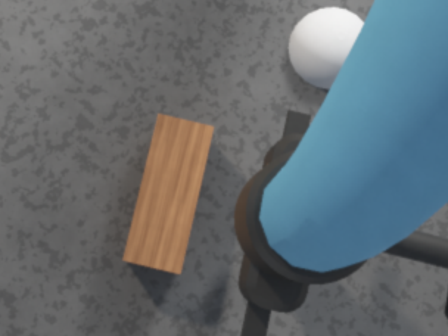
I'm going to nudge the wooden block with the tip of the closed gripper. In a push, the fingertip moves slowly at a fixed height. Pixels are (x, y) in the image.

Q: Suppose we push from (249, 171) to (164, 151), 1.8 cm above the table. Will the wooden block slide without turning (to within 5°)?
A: No
